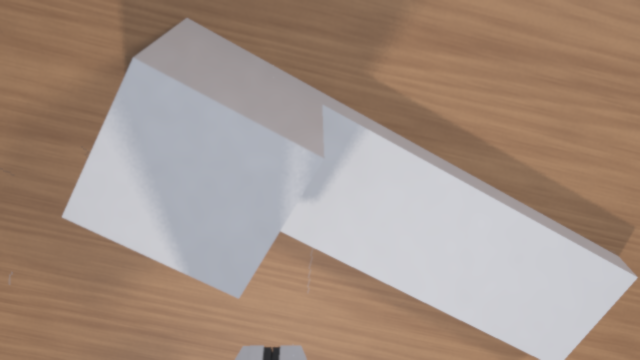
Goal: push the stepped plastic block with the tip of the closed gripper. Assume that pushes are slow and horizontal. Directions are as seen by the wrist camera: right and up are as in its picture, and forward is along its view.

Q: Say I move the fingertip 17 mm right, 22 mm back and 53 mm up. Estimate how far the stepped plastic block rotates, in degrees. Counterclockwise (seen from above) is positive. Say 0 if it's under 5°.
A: 0

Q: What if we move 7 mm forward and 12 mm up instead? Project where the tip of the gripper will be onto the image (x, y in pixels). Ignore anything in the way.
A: [275, 300]

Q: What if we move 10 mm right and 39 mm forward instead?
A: [316, 320]

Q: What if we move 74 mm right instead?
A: [594, 359]

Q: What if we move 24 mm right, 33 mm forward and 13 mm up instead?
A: [367, 281]

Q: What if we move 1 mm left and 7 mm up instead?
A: [266, 330]

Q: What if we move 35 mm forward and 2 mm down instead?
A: [282, 330]
